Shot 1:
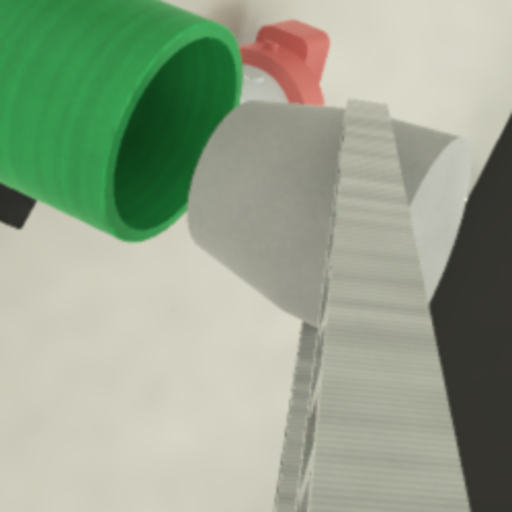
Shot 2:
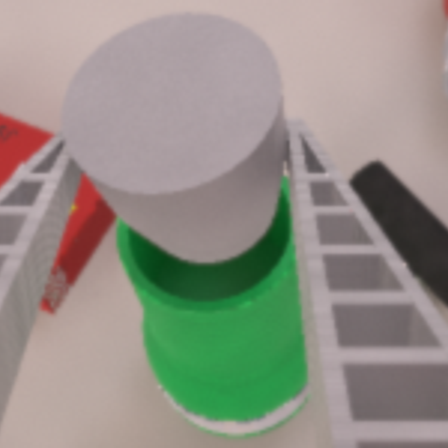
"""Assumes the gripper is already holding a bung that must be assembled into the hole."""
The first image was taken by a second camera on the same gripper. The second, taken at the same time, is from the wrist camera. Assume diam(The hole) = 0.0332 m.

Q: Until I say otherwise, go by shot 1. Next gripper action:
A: Tilt the bung's back end 2.8 deg toward the bottom of the picture and 3.8 deg further from the camera, pivoting on its leading end. Shift the bung 2.4 mm toward the top of the picture. Then guide it straight in.
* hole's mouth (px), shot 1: [180, 135]
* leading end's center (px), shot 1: [234, 175]
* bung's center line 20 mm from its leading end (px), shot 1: [346, 218]
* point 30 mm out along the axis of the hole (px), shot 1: [345, 208]
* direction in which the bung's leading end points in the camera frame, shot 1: [-0.90, -0.32, 0.30]
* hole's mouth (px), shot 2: [209, 222]
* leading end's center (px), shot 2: [211, 201]
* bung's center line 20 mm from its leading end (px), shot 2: [188, 142]
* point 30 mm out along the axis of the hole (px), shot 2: [189, 137]
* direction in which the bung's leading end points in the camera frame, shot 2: [0.16, 0.61, 0.78]
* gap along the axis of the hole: 11.3 mm
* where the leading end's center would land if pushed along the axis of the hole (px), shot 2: [217, 229]
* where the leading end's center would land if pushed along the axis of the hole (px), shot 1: [174, 148]
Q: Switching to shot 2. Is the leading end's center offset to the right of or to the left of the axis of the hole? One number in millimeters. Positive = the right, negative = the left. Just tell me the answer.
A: +1.3
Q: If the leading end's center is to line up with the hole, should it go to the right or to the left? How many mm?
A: 1.3 mm left
